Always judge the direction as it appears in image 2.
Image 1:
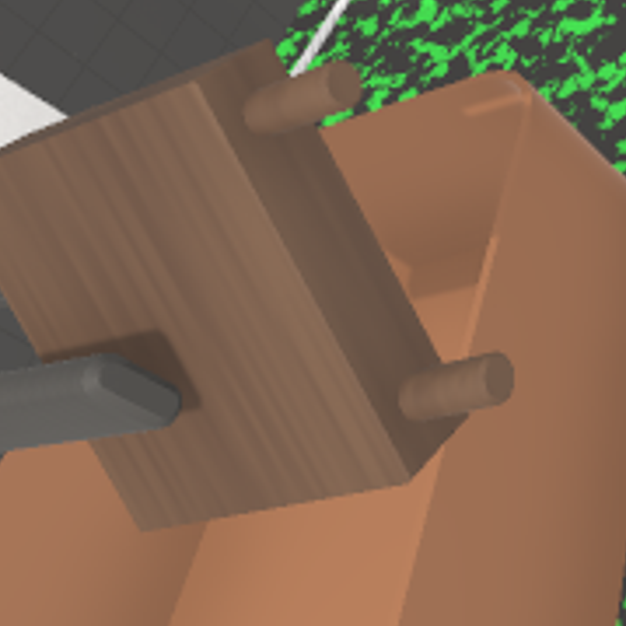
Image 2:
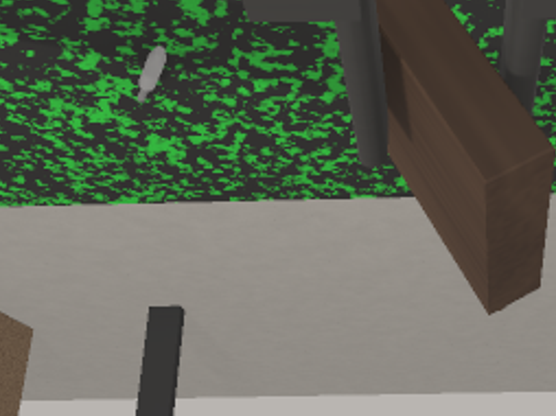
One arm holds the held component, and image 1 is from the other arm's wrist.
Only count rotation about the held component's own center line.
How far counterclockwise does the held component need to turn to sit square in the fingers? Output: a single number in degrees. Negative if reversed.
-28
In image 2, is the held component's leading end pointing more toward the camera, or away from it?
away
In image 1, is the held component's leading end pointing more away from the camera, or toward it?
toward
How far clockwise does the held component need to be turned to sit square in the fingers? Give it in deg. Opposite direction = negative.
28
